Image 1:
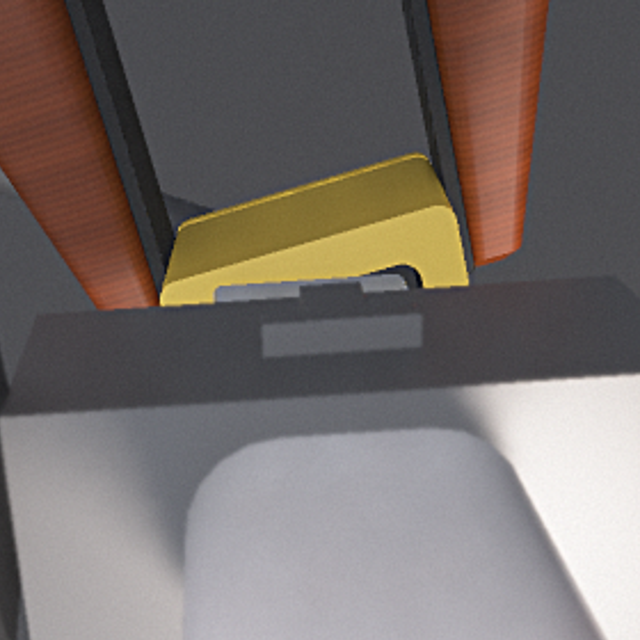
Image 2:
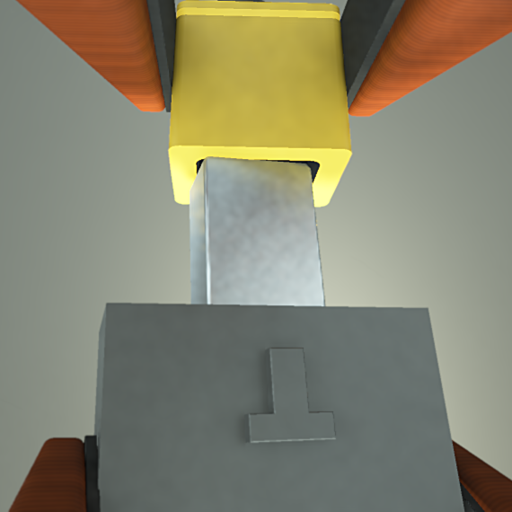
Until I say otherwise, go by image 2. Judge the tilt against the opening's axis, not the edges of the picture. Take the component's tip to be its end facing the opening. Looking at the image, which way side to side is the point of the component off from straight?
Left
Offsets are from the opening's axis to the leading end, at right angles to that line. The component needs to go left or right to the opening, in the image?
Right
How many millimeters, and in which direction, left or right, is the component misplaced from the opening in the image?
1.2 mm, left
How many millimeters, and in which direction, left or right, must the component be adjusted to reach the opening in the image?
1.2 mm, right
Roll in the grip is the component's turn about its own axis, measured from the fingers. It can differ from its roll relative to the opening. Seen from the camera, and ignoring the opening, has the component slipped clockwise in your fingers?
No
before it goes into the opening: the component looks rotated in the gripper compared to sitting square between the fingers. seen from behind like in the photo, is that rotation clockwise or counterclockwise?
counterclockwise
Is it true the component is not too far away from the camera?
Yes
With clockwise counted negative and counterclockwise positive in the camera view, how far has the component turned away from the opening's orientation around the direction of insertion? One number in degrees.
-12°
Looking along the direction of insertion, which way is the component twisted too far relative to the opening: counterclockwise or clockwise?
clockwise
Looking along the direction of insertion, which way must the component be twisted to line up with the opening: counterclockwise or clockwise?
counterclockwise
